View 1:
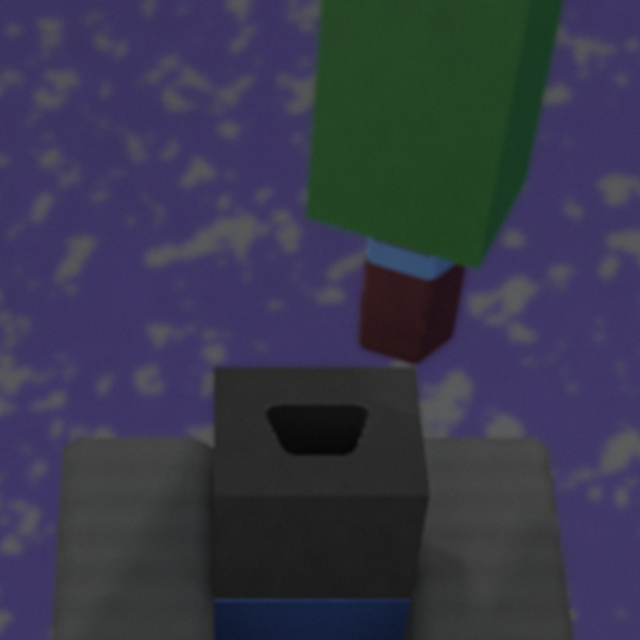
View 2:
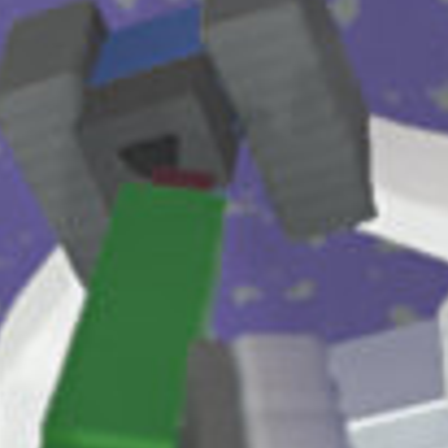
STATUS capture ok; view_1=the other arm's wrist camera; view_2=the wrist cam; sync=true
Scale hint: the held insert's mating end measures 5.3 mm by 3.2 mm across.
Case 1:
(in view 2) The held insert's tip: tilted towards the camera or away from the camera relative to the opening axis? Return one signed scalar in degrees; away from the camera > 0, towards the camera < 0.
3
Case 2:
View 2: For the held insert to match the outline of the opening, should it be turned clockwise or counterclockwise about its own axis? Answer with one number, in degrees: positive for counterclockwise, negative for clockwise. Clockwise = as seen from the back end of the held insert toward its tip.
25
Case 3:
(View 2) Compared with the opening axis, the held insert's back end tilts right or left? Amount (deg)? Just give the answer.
1° left
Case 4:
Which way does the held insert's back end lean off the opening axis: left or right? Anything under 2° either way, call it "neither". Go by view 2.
neither
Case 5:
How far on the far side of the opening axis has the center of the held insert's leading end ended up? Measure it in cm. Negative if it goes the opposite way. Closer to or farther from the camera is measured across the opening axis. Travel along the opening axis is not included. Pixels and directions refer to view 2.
-0.2
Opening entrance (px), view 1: (318,428)
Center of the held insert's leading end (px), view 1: (397,339)
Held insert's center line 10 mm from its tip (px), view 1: (420,180)
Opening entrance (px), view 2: (152,158)
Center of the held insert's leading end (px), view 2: (183,185)
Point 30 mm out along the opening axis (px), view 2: (106,330)
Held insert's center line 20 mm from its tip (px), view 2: (155,289)
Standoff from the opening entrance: 0.7 cm
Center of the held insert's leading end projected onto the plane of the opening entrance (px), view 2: (192,148)
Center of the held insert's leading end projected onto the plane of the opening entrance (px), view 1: (385,431)
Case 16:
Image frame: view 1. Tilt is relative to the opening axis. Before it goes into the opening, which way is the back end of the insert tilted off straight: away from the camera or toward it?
The back end is tilted 3° away from the camera.
